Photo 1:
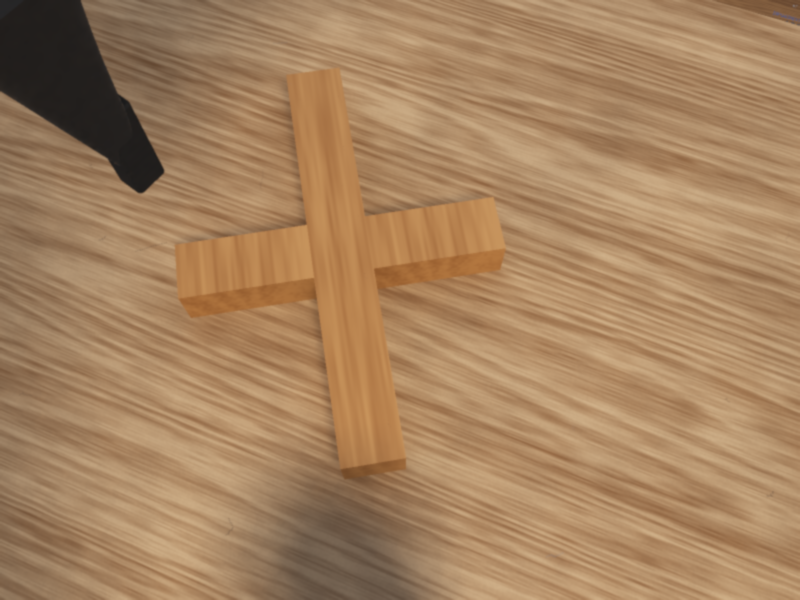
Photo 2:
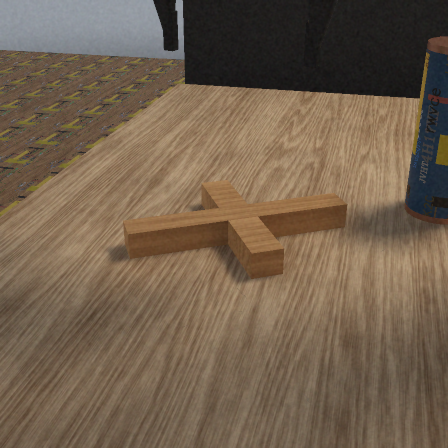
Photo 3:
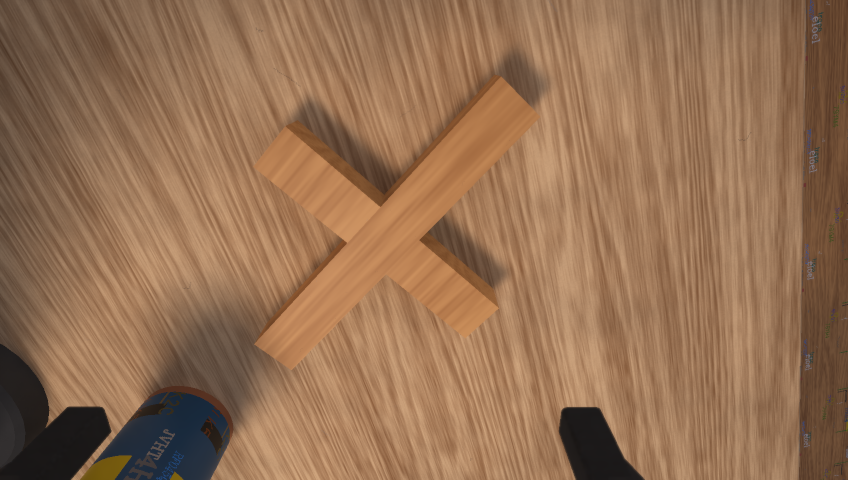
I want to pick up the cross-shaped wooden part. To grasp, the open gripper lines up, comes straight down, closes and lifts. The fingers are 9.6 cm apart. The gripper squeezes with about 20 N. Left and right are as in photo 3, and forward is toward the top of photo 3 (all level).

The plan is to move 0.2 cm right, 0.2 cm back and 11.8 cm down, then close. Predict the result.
It's held firmly, and lifts cleanly.

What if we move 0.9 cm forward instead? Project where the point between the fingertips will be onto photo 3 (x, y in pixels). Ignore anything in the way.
[330, 383]

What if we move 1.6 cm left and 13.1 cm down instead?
[351, 219]

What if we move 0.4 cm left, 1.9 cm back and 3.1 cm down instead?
[344, 393]

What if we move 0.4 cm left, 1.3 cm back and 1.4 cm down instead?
[333, 420]

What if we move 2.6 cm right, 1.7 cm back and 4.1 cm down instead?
[445, 367]

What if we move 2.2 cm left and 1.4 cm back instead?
[240, 468]
